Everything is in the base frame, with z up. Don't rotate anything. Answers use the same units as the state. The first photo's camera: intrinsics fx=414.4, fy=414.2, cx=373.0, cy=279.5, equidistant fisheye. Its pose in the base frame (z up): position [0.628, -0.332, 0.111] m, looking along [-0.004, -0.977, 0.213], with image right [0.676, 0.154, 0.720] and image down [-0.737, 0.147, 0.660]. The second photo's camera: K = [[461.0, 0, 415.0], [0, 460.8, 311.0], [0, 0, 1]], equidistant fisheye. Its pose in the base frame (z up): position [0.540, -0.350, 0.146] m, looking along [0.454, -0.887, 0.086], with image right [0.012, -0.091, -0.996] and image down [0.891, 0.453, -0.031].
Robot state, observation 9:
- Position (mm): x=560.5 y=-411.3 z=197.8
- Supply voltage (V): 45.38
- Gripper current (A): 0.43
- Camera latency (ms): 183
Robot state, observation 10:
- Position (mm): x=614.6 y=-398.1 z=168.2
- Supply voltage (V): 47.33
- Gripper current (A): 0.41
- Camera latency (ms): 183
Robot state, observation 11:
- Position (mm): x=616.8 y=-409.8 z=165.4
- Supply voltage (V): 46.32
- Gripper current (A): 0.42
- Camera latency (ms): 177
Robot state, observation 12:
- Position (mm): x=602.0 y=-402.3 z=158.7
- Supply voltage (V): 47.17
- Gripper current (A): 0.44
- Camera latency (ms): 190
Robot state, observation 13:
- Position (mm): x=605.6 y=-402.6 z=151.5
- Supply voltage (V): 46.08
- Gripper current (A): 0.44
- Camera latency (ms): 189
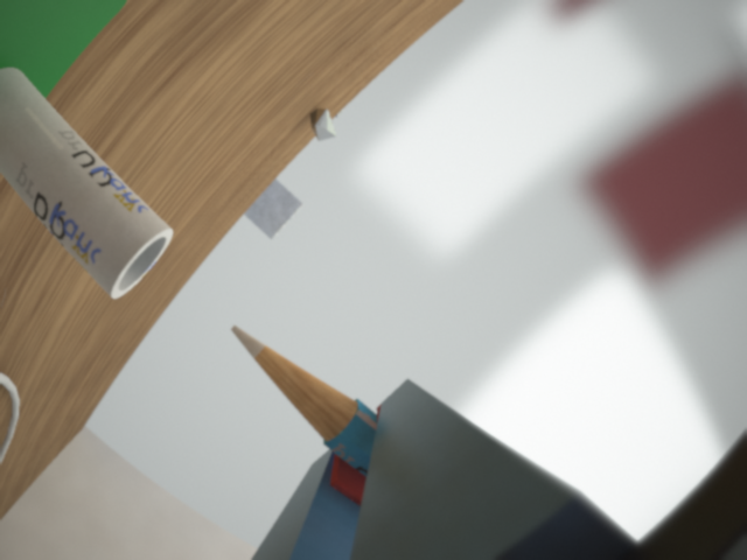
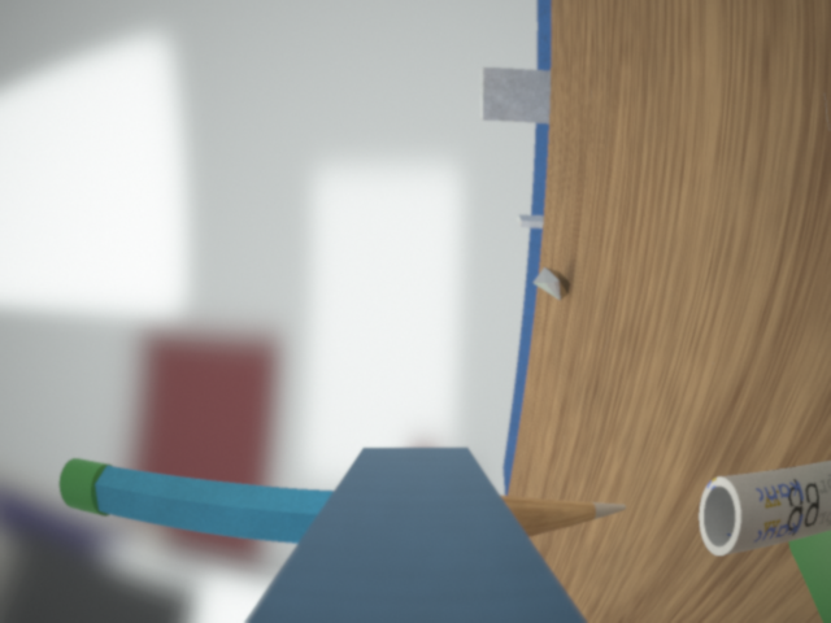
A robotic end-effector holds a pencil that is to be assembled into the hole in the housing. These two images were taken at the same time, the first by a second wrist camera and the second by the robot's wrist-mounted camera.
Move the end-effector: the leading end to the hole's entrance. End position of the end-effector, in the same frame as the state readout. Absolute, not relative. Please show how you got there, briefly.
Now at x=605.6 y=-402.6 z=151.5
Move by x=-0.8 y=5.1 z=-18.5
x: 605.6 - 0.8 = 604.8
y: -402.6 + 5.1 = -397.5
z: 151.5 - 18.5 = 133.0
Final answer: x=604.8 y=-397.5 z=133.0
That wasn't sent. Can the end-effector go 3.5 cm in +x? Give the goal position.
x=640.6 y=-402.6 z=151.5
